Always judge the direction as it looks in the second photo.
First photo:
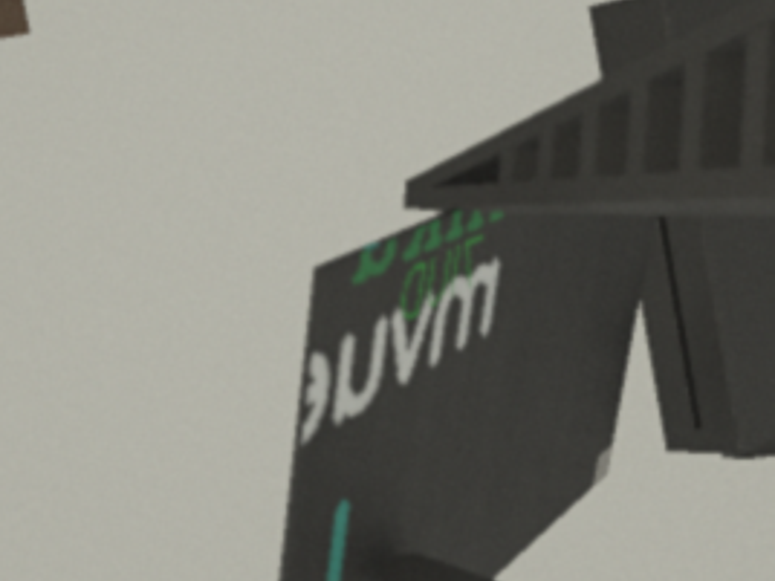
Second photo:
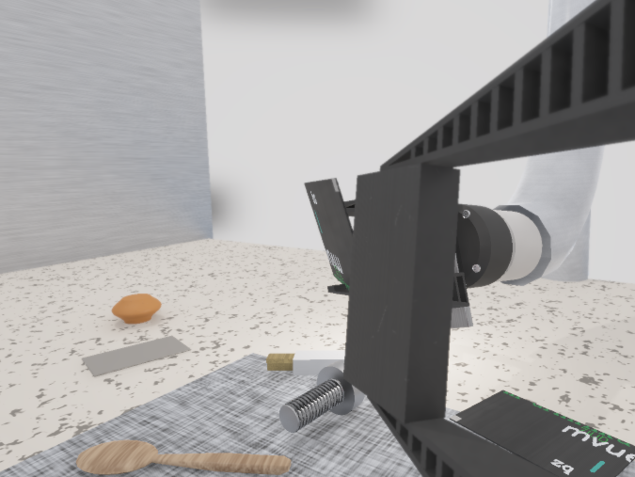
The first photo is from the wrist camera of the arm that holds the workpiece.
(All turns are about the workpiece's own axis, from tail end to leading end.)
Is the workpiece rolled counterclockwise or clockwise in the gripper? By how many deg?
13.0 degrees counterclockwise

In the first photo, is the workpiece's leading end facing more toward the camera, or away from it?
away
